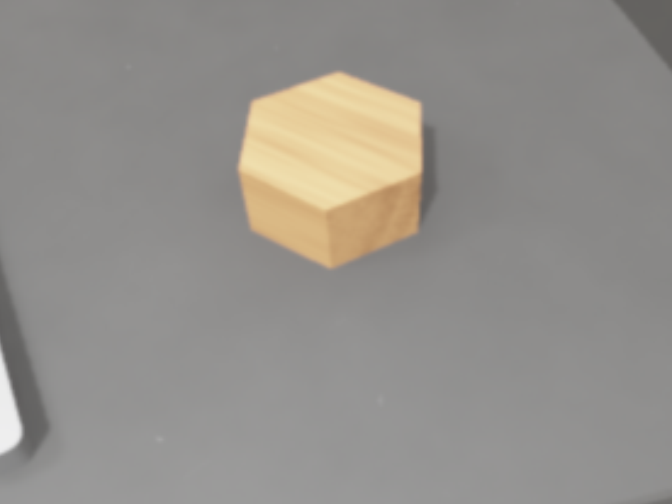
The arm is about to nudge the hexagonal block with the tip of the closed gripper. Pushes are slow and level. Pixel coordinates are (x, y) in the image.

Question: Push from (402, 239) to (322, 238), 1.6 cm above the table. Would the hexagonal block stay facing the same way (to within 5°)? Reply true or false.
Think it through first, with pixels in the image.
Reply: In the image, it goes mostly left.
The center of mass is at (334, 167).
The push's line passes below the center of mass.
Pushing left, below the center of mass, turns it clockwise.
Answer: false
